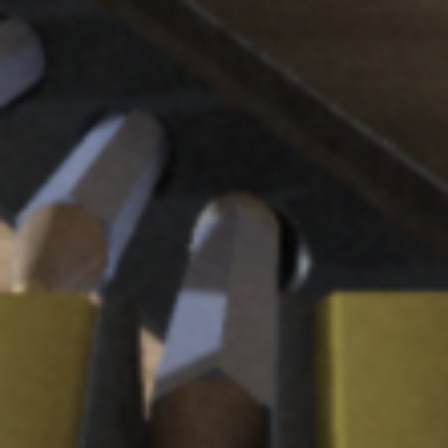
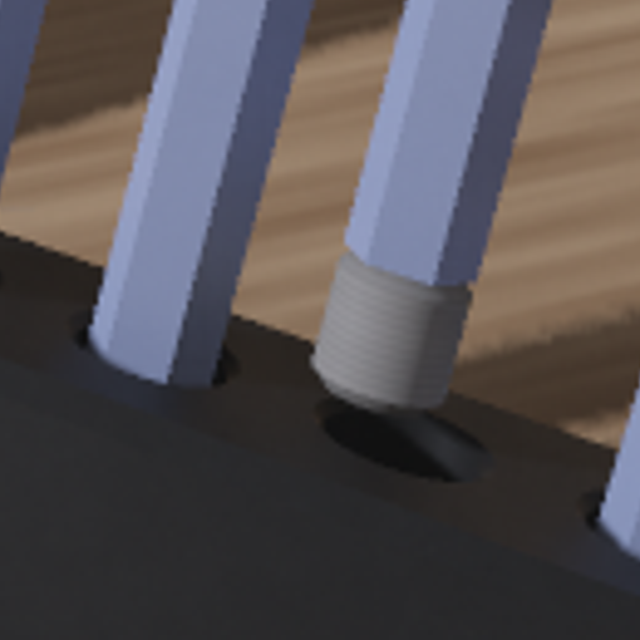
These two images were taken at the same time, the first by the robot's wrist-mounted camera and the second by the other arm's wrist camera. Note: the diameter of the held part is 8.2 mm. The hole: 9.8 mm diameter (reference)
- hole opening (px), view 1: [252, 255]
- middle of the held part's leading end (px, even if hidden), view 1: [237, 236]
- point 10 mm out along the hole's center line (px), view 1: [250, 280]
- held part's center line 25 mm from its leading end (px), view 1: [230, 287]
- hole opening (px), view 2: [403, 437]
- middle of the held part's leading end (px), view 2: [374, 394]
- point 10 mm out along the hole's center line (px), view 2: [446, 287]
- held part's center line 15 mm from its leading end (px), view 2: [435, 164]
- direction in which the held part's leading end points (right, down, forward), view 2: [-0.21, 0.96, 0.17]
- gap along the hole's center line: 1.7 mm
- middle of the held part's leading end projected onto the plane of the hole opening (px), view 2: [367, 419]
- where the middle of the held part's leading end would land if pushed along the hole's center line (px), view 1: [238, 233]
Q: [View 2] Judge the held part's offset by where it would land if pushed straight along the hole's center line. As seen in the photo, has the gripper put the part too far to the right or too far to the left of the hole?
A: It has put it too far to the left.
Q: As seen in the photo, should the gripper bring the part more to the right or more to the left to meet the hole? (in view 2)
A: It should bring it more to the right.
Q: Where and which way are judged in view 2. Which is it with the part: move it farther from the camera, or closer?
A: Move it closer to the camera, 1.1 mm.
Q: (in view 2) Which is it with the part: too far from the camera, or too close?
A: Too far from the camera, 1.1 mm.
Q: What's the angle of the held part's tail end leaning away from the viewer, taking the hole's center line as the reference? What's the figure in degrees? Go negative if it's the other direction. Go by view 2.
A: 3
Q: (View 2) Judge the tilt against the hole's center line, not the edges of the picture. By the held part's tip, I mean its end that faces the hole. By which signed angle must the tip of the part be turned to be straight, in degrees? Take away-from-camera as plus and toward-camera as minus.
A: +3°
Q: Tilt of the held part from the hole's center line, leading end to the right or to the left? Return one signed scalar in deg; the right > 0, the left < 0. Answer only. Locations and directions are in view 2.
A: 1
